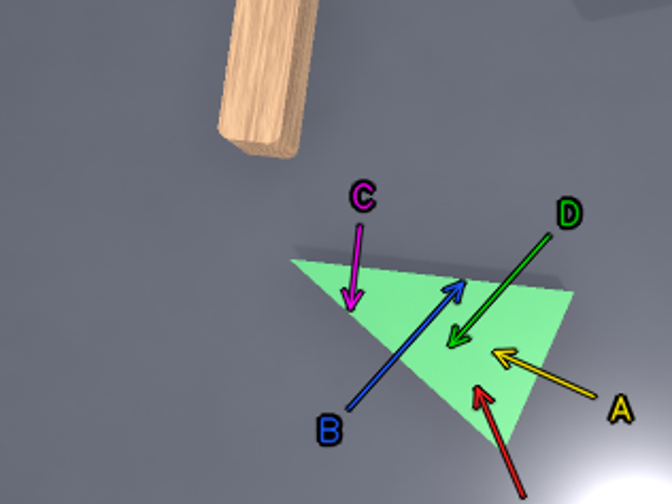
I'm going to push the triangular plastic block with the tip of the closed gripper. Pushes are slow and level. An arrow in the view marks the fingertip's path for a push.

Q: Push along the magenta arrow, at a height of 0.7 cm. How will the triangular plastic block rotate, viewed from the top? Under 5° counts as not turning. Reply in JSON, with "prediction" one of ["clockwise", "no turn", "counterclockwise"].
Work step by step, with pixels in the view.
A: The push goes from (359, 225) to (350, 308).
In the view, it goes mostly down.
The center of mass is at (457, 334).
The push's line passes left of the center of mass.
Pushing down, left of the center of mass, turns it counterclockwise.
Answer: {"prediction": "counterclockwise"}
